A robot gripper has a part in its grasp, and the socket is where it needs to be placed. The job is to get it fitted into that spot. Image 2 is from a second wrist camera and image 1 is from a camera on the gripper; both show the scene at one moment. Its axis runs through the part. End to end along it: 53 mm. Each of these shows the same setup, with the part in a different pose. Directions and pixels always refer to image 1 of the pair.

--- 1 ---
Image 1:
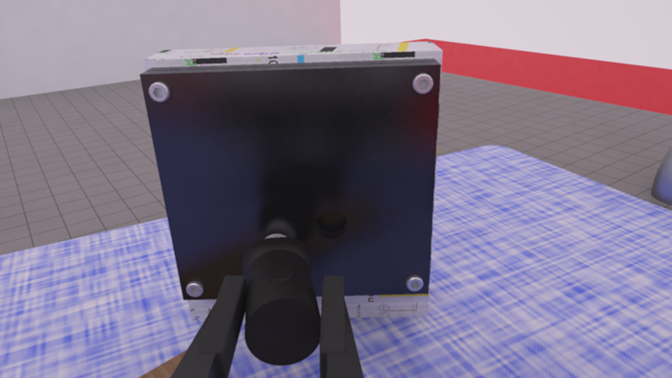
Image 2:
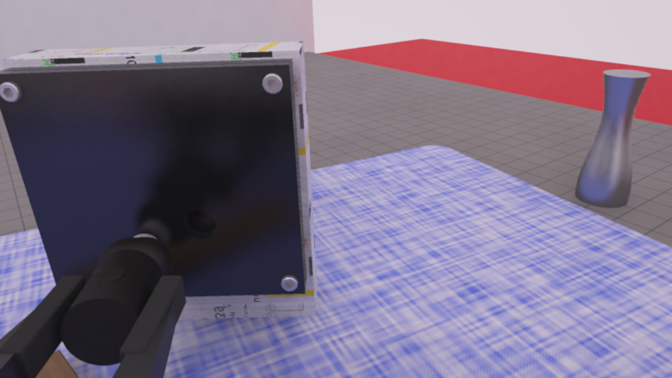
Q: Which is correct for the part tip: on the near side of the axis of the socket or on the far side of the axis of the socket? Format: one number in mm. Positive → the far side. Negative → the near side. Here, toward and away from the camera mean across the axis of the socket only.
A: 10.5
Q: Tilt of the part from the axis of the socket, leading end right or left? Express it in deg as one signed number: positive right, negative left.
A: -8
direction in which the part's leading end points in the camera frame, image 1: [-0.15, -0.31, 0.94]
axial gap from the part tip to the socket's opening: 1.6 mm

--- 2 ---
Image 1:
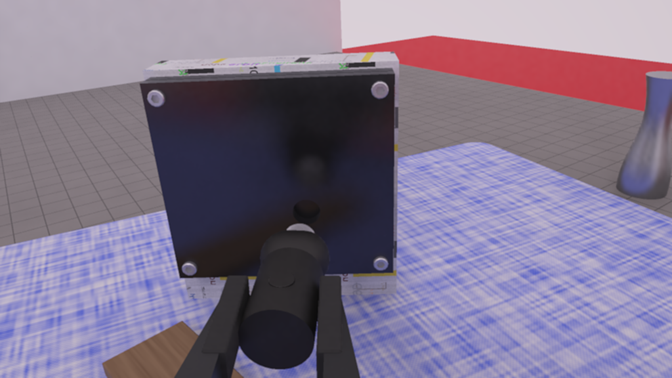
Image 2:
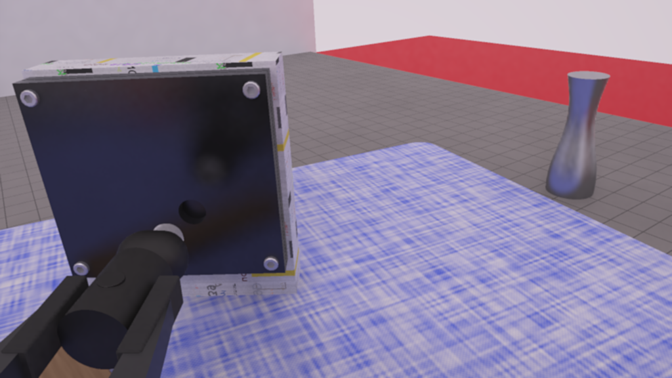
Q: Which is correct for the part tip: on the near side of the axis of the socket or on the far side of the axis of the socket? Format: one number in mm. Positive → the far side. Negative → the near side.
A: -4.2
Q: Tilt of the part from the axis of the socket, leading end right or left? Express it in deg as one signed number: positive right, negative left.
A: 2
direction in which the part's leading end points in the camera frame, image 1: [0.06, -0.43, 0.90]
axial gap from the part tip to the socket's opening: 26.6 mm

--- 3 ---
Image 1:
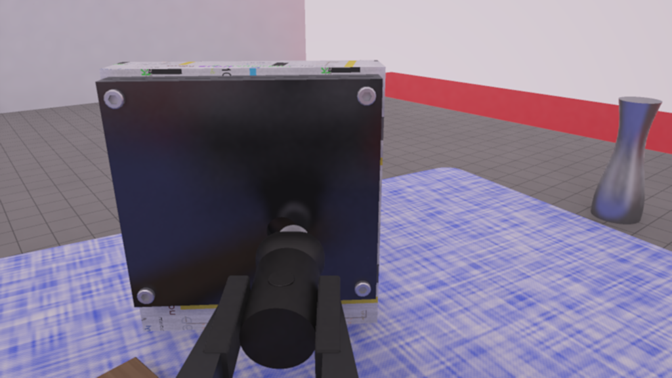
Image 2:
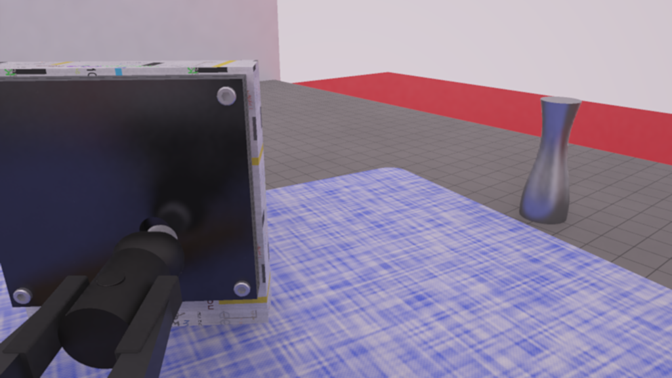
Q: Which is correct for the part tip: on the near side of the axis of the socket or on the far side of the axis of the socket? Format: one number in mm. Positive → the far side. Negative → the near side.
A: -0.8
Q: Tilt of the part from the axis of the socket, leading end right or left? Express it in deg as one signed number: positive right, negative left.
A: 3
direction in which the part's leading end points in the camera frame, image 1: [0.00, -0.41, 0.91]
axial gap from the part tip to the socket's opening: 6.0 mm

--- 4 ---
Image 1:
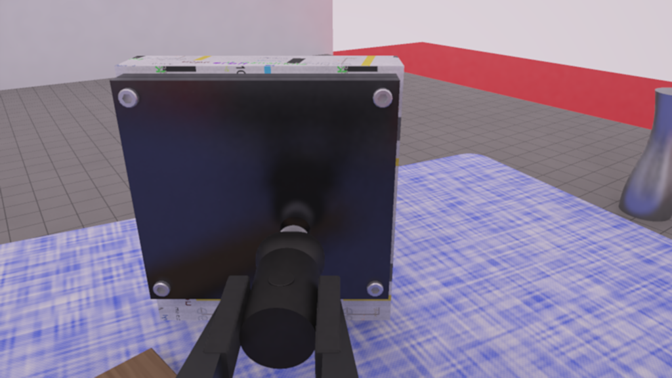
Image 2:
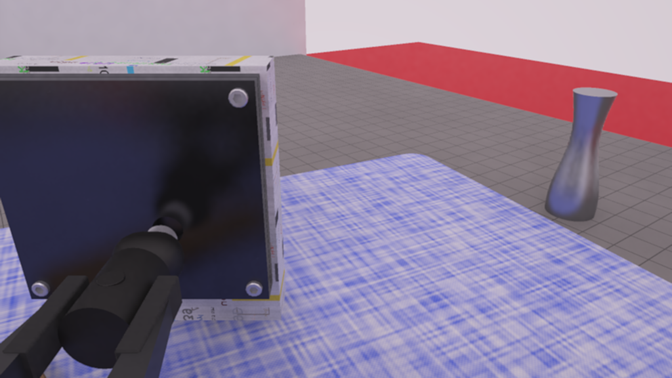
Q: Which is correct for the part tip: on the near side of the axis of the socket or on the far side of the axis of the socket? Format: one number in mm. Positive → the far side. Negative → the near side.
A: 0.0
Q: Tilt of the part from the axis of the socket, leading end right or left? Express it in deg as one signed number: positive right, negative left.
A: 0
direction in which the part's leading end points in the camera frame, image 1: [0.00, -0.41, 0.91]
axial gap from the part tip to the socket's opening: 5.3 mm

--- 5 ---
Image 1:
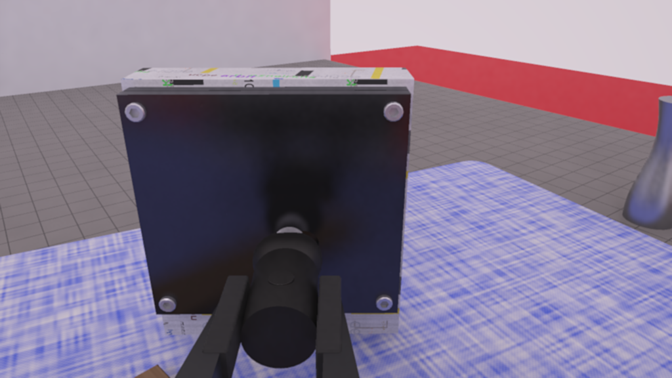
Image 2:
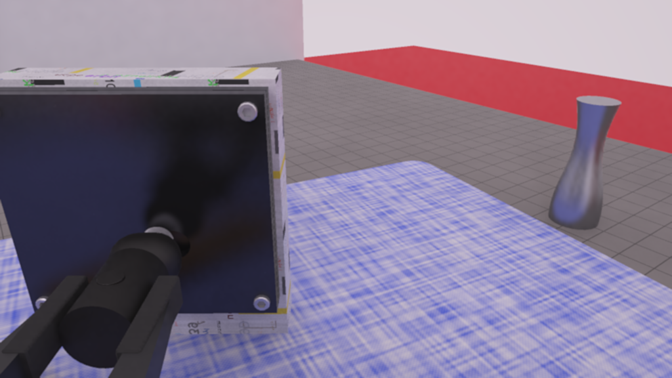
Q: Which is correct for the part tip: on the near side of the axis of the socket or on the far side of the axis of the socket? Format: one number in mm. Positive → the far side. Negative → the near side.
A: -2.3
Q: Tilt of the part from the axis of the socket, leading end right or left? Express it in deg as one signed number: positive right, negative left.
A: -1
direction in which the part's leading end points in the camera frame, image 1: [-0.03, -0.39, 0.92]
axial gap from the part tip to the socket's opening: 1.2 mm
